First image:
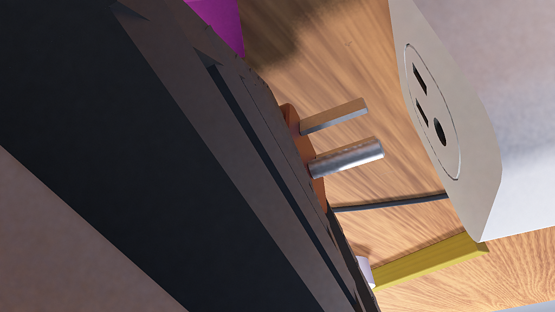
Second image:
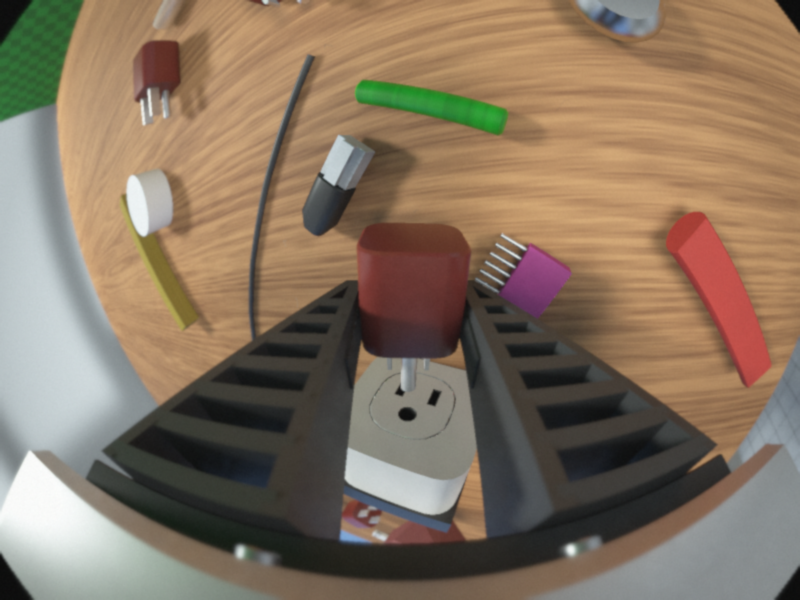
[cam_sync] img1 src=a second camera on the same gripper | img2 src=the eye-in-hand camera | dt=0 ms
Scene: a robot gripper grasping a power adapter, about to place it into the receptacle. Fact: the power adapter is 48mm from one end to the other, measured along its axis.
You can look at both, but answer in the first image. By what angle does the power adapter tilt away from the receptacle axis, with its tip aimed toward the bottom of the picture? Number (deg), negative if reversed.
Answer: 0
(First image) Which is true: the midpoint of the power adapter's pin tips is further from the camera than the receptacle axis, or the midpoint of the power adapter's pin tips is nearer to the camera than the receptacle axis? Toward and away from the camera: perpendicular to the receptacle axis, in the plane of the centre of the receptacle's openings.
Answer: Further
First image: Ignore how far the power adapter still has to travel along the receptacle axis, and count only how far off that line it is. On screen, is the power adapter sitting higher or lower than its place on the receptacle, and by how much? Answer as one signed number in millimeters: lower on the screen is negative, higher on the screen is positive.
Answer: -1 mm
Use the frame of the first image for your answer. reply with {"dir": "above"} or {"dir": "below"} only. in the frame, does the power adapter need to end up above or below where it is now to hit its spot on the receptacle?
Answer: {"dir": "above"}
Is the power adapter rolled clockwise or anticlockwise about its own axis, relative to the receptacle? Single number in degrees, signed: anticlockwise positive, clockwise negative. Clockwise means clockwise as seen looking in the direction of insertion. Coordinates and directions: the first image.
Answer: 22
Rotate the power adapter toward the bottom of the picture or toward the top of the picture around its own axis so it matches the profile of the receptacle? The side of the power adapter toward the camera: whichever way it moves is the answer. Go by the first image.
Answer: Down
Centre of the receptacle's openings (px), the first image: (429, 112)
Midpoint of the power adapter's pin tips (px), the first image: (376, 134)
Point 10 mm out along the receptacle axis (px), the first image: (385, 127)
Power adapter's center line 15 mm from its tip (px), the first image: (320, 153)
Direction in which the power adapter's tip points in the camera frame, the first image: [0.91, -0.32, -0.27]
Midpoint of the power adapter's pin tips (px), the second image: (408, 374)
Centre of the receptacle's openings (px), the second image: (413, 402)
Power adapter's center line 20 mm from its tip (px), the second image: (410, 327)
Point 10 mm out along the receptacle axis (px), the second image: (414, 383)
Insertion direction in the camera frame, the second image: [-0.02, 0.87, 0.50]
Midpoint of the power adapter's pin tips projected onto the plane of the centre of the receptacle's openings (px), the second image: (407, 398)
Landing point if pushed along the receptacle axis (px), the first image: (428, 117)
